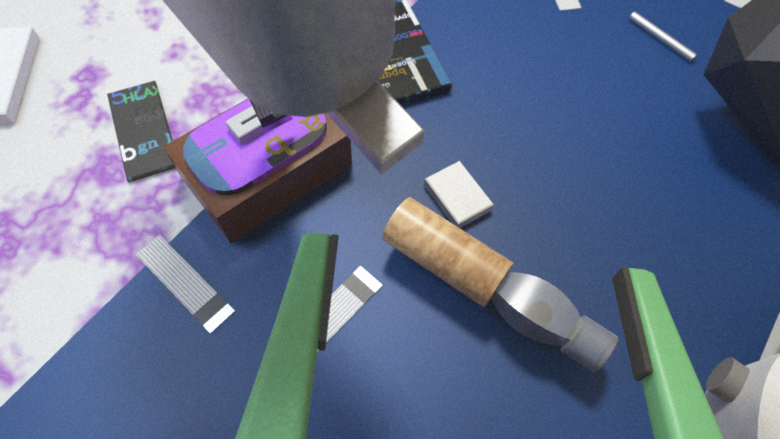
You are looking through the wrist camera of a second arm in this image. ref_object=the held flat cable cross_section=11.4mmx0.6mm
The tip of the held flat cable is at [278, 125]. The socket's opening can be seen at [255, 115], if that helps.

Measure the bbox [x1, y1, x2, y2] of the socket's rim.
[240, 106, 269, 124]
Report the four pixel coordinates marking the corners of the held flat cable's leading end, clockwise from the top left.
[264, 131], [292, 117], [292, 119], [265, 133]
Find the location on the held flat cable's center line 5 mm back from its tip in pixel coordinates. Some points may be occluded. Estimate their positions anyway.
[276, 119]
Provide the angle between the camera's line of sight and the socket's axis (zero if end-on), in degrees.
40°
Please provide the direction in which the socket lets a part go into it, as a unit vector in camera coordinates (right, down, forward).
[-0.02, 0.45, 0.89]
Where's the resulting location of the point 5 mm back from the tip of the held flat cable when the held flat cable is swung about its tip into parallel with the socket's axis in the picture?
[276, 116]
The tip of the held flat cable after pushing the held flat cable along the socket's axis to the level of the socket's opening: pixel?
[279, 128]
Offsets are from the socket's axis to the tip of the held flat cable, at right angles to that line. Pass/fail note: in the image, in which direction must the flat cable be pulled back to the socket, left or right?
Left
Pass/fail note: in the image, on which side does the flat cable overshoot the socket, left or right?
Right
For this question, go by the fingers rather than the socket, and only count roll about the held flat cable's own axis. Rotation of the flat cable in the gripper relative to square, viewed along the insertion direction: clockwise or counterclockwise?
Clockwise
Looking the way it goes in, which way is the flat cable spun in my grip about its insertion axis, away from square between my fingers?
Clockwise
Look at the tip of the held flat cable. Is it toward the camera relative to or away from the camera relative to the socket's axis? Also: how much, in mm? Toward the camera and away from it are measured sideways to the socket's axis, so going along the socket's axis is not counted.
Toward, 8.5 mm
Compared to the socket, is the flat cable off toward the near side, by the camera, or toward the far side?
Toward the near side, 8.5 mm.
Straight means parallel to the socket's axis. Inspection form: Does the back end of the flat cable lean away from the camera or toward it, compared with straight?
The back end leans 10° toward the camera.
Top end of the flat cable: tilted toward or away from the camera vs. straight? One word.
toward
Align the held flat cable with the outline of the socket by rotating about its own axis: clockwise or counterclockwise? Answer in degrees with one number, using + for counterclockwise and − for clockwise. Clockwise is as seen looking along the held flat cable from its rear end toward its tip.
10
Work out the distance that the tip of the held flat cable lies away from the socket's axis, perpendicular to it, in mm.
11.3 mm
